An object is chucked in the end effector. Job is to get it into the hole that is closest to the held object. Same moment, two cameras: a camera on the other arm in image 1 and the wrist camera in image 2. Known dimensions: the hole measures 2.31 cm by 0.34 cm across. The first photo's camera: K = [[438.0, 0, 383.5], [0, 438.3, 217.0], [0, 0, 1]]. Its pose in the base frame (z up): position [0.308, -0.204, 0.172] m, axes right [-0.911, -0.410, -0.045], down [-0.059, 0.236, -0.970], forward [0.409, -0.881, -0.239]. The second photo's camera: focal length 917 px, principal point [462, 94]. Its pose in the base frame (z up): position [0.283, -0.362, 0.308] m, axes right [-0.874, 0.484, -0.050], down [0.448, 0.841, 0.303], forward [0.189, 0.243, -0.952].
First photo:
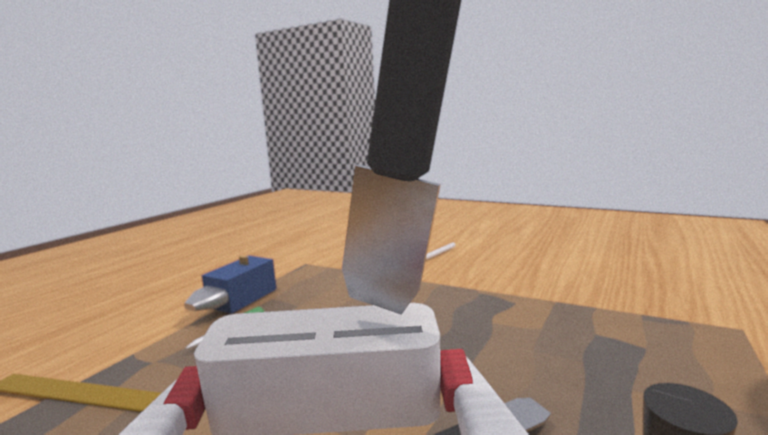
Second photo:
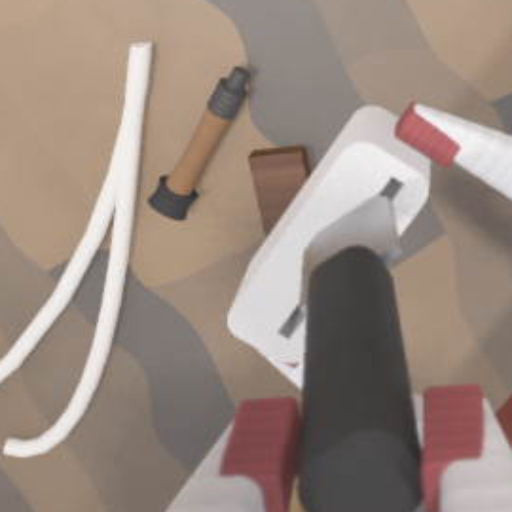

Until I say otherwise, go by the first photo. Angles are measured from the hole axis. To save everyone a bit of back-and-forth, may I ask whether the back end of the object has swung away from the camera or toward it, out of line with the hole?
Toward
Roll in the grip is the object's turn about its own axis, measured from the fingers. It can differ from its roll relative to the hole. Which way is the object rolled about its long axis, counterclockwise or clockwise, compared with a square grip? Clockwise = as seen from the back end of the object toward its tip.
counterclockwise
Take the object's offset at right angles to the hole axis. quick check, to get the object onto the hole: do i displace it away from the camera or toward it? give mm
toward the camera, 6 mm
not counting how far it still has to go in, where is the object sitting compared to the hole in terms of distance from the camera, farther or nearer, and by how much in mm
farther, 6 mm
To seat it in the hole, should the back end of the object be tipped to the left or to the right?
left
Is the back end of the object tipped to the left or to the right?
right
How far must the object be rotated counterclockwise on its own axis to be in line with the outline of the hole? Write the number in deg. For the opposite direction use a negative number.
+24
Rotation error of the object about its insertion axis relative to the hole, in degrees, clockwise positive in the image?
+24
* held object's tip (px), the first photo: [375, 305]
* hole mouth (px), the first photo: [378, 331]
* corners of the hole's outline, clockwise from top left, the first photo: [334, 330], [421, 325], [423, 332], [333, 338]
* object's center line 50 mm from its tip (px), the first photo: [406, 117]
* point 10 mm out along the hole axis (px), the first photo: [376, 297]
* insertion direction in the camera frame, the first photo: [0.05, 0.95, 0.30]
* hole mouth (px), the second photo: [370, 217]
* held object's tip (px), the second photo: [347, 215]
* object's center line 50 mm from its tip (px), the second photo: [352, 312]
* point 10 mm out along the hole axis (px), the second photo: [366, 238]
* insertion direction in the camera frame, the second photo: [0.00, -0.34, 0.94]
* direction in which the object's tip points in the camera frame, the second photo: [-0.14, -0.21, 0.97]
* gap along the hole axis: 5 mm
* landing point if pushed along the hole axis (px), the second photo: [349, 205]
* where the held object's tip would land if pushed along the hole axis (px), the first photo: [376, 320]
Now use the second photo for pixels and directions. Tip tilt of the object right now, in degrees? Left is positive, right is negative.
+6°
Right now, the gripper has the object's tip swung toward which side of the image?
Left
